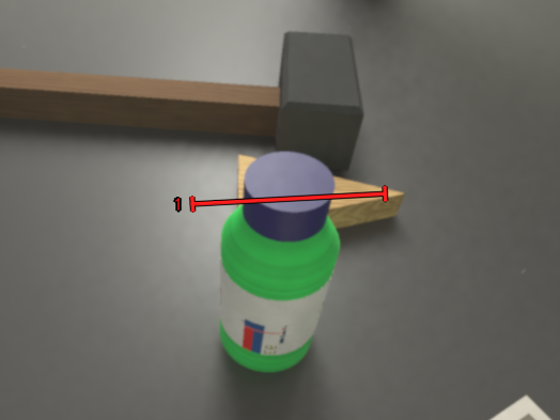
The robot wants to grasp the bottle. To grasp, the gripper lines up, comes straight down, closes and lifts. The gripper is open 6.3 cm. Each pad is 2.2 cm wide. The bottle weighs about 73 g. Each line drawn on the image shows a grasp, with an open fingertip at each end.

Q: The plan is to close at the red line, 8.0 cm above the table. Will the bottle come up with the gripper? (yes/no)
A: yes
